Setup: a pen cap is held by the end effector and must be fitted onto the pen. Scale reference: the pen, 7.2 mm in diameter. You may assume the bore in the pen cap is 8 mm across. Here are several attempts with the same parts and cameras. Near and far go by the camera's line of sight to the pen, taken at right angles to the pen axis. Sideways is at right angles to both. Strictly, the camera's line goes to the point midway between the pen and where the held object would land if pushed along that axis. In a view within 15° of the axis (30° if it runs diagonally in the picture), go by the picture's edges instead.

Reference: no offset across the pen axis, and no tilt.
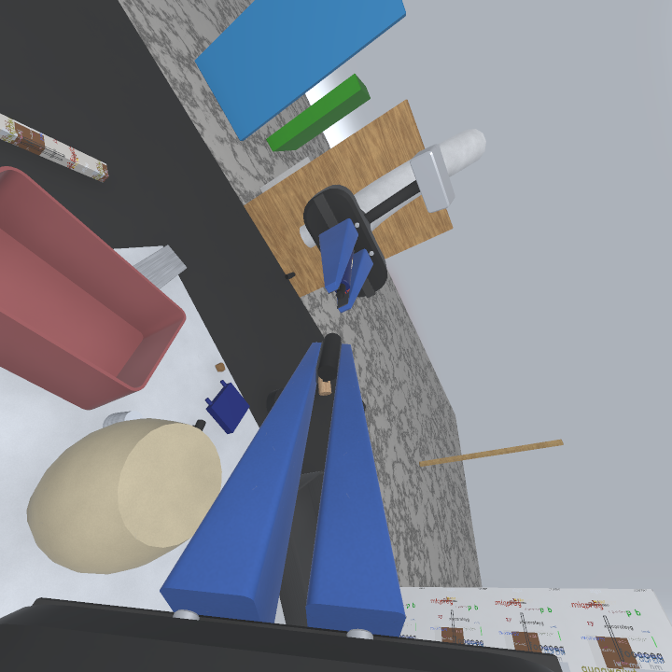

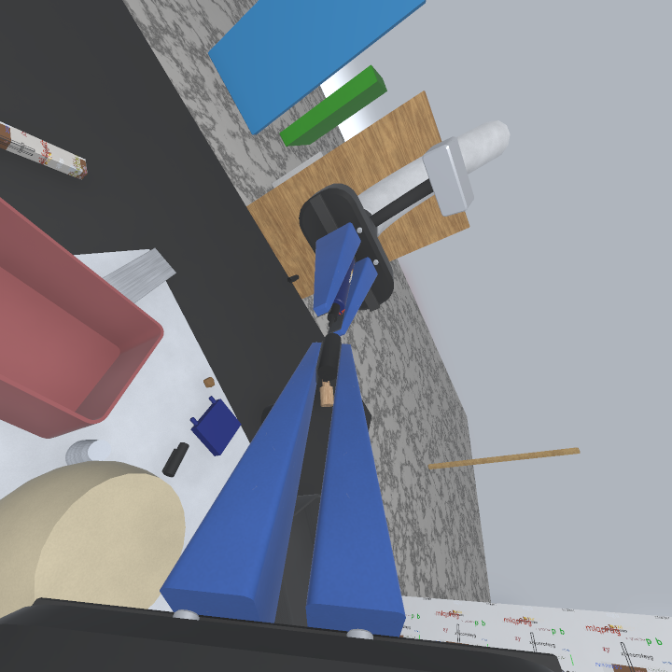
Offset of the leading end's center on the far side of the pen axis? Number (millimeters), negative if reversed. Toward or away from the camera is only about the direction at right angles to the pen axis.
3.0

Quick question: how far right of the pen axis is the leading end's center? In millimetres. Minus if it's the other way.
3.7

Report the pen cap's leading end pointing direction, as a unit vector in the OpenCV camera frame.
[0.08, -0.53, 0.85]

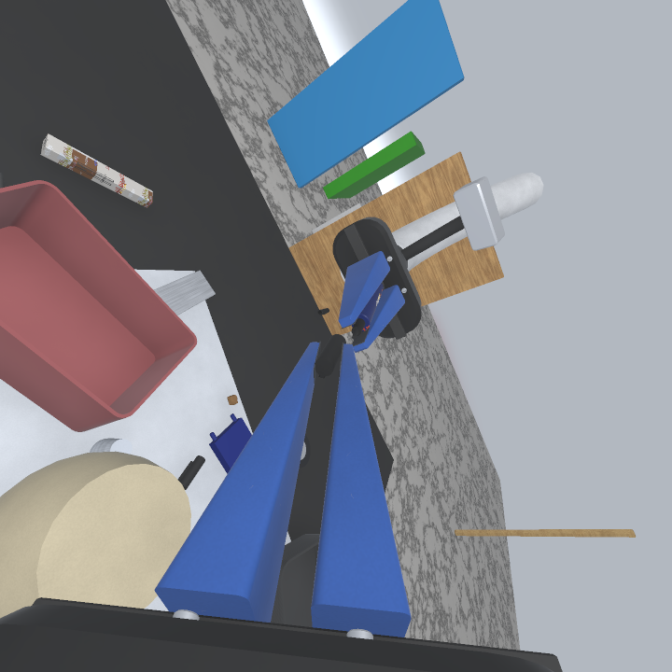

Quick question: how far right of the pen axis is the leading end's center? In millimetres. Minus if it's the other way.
-7.4

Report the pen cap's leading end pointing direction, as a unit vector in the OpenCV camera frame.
[0.23, -0.40, 0.88]

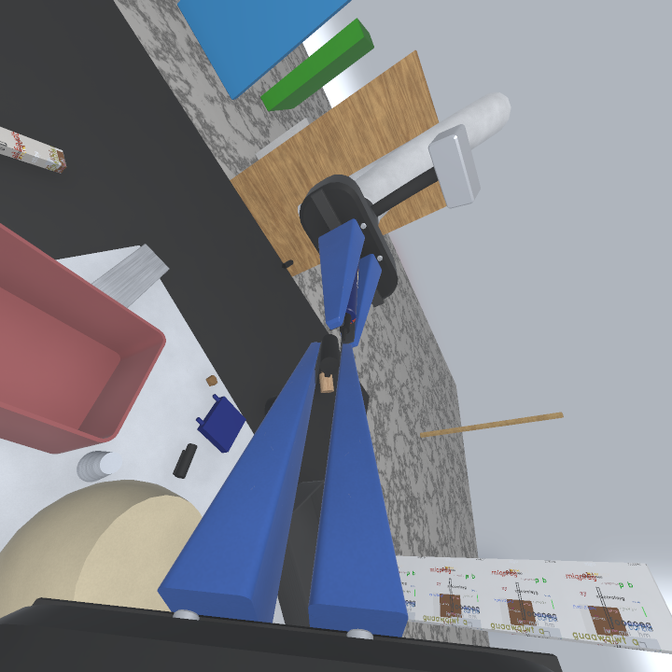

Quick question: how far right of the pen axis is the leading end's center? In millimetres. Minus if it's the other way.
-8.0

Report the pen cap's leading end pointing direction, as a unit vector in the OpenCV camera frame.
[-0.02, -0.37, 0.93]

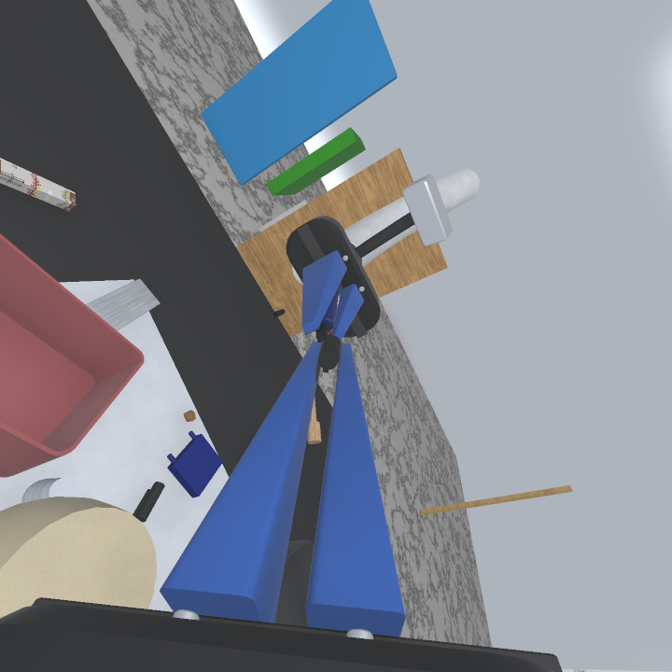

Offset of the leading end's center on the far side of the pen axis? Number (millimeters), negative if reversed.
-2.5

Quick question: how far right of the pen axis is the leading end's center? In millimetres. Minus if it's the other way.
8.0

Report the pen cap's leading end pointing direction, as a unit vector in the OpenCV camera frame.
[0.06, -0.24, 0.97]

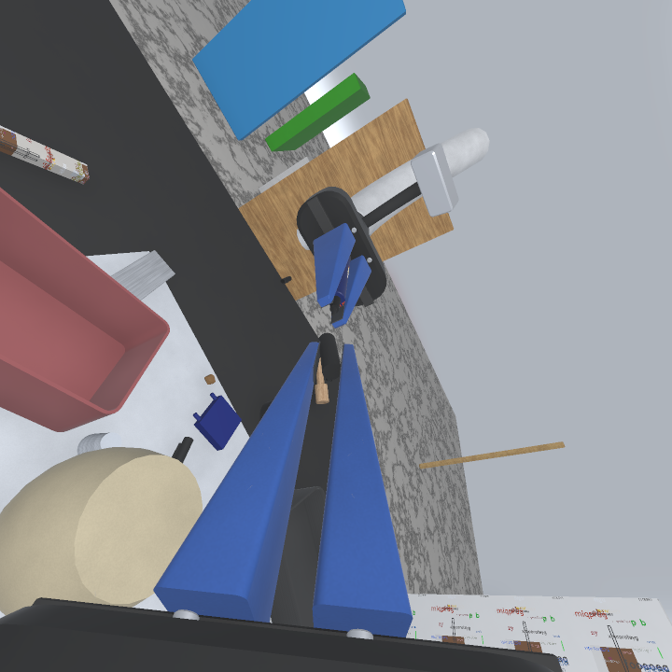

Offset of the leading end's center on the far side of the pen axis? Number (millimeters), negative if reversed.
1.2

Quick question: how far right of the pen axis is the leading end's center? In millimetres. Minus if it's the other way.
-1.0

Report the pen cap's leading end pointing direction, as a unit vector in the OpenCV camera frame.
[-0.11, -0.50, 0.86]

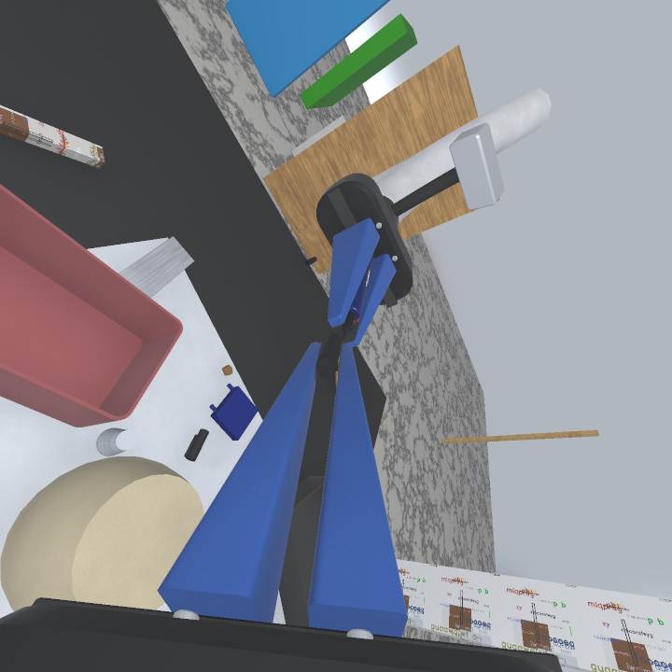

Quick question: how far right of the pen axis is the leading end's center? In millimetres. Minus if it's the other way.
-4.3

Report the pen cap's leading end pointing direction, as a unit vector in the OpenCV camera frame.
[0.16, -0.39, 0.91]
